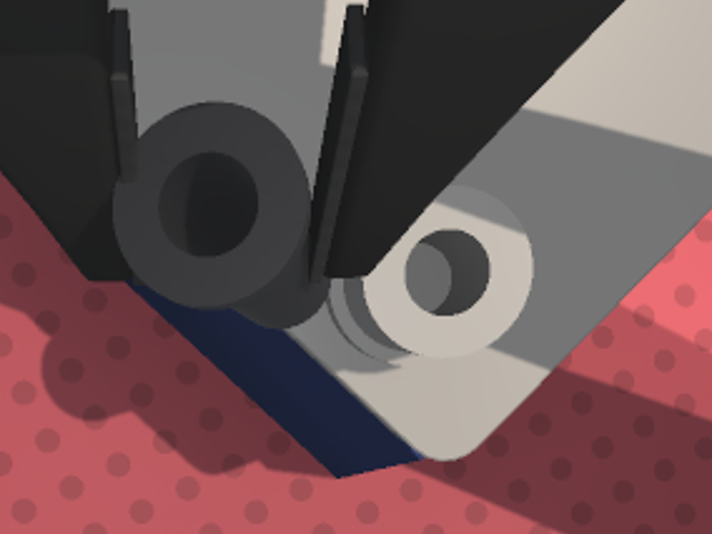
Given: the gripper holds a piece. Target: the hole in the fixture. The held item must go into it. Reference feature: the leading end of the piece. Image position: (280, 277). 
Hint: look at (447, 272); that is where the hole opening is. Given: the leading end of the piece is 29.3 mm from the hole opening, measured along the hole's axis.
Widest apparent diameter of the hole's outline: 89 px
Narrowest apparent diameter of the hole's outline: 84 px
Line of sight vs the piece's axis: 12 degrees
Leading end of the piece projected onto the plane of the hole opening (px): (272, 286)
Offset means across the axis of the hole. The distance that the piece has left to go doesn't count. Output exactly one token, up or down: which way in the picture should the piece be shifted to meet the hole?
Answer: up
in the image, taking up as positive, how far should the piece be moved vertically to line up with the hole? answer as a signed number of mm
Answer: +1.5 mm
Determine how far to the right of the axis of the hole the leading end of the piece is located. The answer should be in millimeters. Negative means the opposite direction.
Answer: -20.4
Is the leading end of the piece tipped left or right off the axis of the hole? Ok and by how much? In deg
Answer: 10 degrees right
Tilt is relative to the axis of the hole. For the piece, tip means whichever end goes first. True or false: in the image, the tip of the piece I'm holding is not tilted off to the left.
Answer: True
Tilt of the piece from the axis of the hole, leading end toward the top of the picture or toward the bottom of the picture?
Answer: Down
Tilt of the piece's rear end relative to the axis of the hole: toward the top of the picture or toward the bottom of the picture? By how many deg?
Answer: 6 degrees up
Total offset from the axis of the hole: 20.4 mm
